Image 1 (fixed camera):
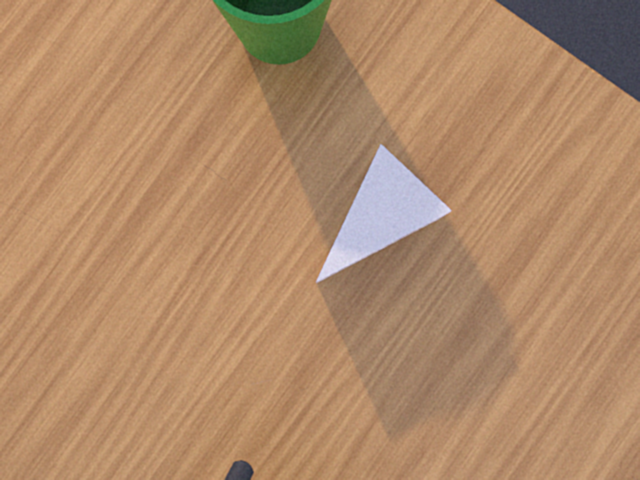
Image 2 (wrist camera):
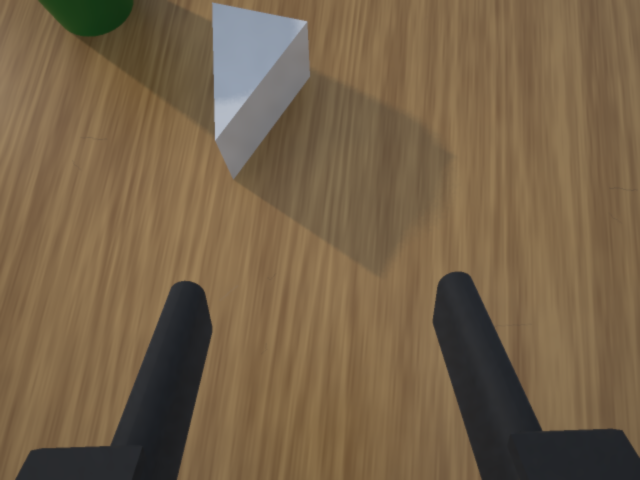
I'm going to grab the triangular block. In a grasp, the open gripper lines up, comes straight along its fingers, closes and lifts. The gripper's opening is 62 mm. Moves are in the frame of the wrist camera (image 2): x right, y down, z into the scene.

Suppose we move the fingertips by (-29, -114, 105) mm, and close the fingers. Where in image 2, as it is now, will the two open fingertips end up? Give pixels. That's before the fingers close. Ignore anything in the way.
(201, 50) and (324, 45)

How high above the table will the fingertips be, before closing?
35 mm

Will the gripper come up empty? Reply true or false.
false
